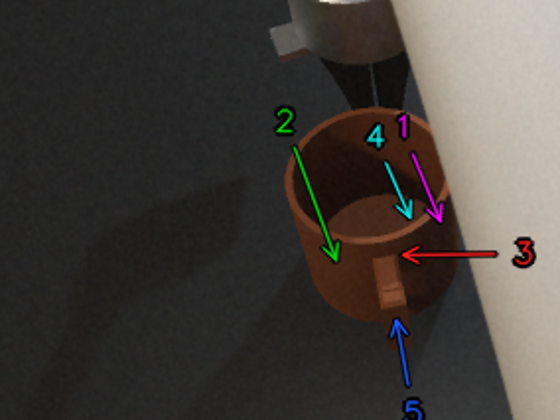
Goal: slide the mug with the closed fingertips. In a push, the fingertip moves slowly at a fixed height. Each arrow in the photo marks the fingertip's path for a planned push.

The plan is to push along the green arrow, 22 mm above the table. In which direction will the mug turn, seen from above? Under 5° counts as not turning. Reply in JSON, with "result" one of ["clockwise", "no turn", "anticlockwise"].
{"result": "anticlockwise"}

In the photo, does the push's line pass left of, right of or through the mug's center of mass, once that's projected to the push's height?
Left of it

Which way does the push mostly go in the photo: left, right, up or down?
down
